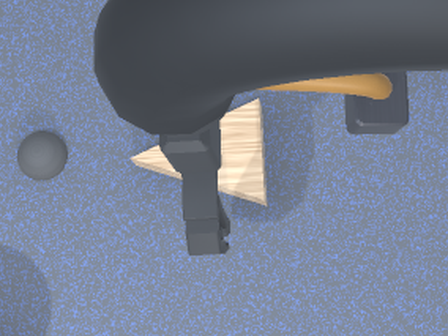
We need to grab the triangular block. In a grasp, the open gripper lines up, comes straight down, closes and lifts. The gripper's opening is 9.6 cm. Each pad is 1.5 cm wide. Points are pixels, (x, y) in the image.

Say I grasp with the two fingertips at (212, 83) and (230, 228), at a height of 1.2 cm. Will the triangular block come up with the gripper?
Yes.
